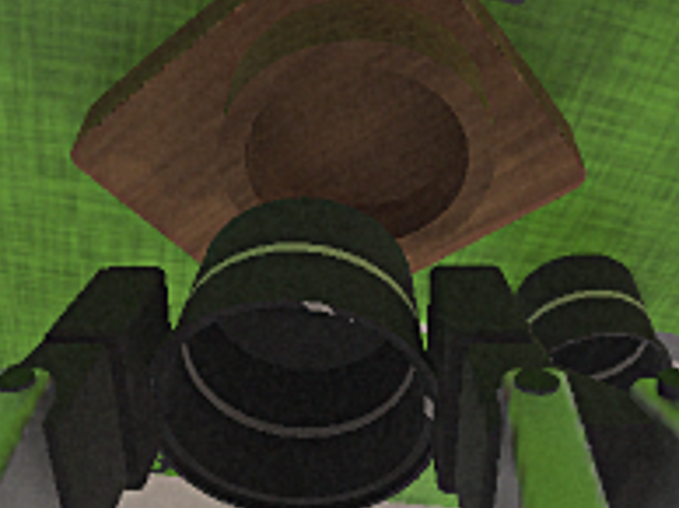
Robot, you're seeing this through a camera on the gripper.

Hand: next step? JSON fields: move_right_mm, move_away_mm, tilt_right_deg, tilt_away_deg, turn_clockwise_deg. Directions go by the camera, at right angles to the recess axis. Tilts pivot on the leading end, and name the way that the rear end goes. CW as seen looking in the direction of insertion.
{"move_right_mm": 8.0, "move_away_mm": -6.3, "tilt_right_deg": 1, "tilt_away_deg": 10, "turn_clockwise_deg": 0}
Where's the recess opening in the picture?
(356, 163)
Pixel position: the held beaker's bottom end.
(305, 290)
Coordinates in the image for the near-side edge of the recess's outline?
(362, 66)
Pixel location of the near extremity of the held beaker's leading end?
(307, 197)
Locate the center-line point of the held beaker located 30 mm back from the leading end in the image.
(291, 422)
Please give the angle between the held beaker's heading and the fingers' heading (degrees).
15°
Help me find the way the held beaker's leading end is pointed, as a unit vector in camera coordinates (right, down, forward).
[0.01, -0.64, 0.77]
